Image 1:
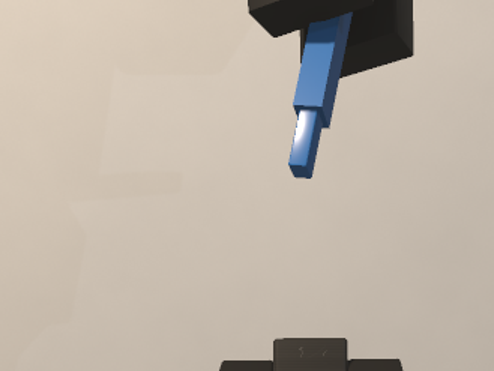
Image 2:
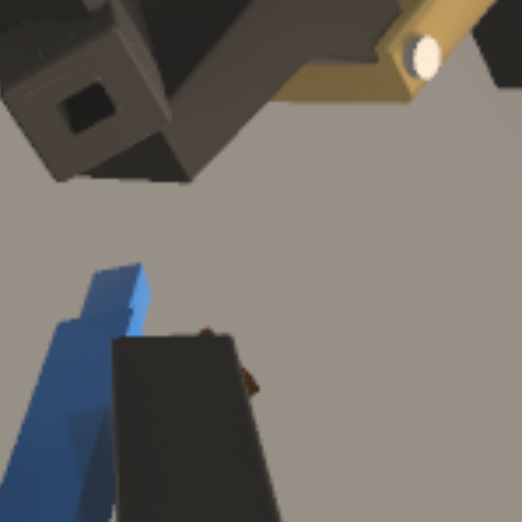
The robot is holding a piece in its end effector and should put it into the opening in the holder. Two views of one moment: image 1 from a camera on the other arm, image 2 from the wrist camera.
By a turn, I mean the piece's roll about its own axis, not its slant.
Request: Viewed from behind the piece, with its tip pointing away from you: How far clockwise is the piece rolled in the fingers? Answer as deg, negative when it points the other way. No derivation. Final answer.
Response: -15
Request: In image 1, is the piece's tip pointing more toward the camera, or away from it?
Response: toward
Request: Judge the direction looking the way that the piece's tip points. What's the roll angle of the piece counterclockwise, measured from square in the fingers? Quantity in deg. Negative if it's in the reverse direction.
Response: 15
